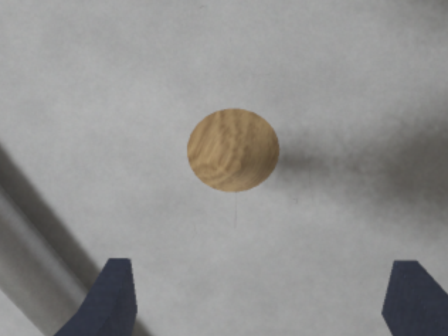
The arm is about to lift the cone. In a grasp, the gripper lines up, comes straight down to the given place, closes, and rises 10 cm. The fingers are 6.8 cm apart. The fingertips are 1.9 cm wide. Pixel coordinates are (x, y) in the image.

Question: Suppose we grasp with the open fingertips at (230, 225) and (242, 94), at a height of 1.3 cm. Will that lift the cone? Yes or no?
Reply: No
